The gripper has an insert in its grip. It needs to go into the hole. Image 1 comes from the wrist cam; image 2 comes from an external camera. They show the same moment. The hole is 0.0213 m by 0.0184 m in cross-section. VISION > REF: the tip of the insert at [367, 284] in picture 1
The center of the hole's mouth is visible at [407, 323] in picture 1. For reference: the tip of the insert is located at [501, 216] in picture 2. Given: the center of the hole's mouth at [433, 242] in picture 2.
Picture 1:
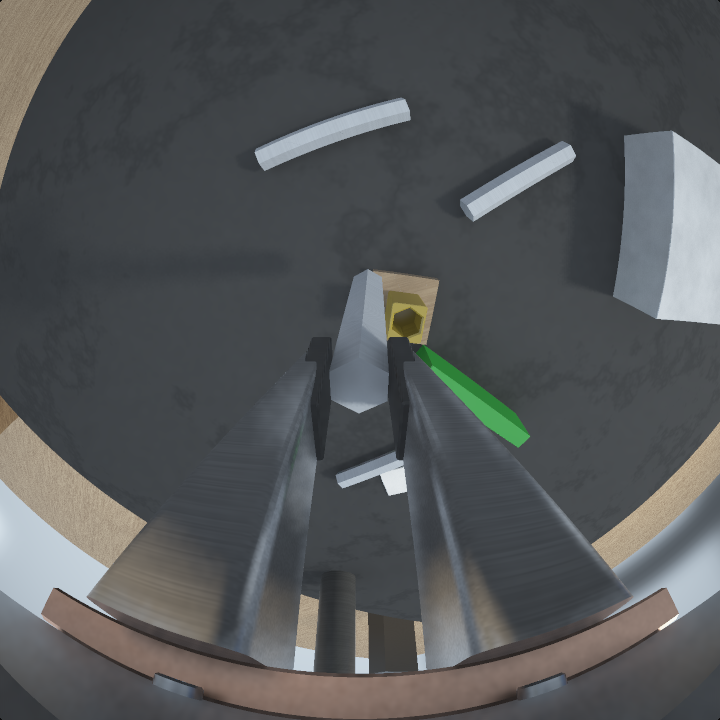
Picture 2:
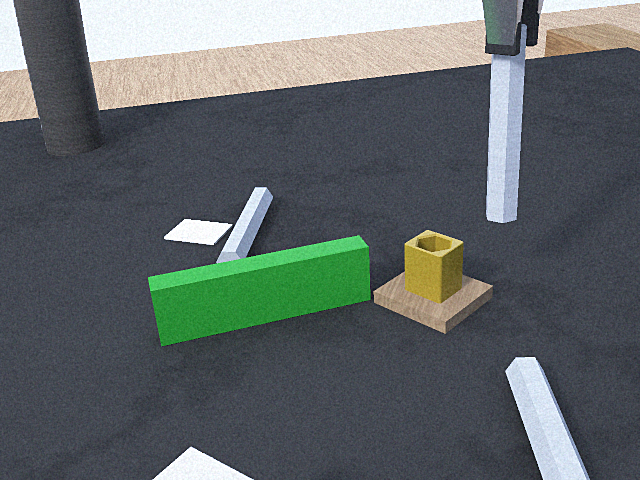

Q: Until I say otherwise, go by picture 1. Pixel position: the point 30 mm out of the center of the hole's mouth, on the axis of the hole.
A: [414, 342]

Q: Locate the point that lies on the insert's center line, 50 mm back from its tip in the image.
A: [365, 314]

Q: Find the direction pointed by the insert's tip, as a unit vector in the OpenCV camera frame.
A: [0.05, -0.48, 0.87]

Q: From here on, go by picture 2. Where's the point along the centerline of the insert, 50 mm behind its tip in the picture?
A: [504, 131]

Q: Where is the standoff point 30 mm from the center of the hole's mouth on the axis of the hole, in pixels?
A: [434, 195]

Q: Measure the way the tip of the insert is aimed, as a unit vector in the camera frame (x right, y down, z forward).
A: [0.06, 0.91, 0.40]

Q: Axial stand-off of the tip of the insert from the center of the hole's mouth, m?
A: 0.0125 m

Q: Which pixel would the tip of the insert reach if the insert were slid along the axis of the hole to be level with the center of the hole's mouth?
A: [499, 236]

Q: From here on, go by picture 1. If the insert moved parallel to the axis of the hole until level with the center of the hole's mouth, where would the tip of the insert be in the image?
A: [367, 280]

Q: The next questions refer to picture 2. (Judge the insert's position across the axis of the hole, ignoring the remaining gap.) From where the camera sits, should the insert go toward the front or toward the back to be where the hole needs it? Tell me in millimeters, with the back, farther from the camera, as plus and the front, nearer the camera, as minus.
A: -11.2 mm

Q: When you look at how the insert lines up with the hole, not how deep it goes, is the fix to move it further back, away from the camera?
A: No

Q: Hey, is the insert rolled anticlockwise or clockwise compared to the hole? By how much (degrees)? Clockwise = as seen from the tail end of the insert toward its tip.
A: Anticlockwise, 7°

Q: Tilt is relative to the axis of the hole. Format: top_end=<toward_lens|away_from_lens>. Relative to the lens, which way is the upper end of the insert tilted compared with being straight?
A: top_end=away_from_lens

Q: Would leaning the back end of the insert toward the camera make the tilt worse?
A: No
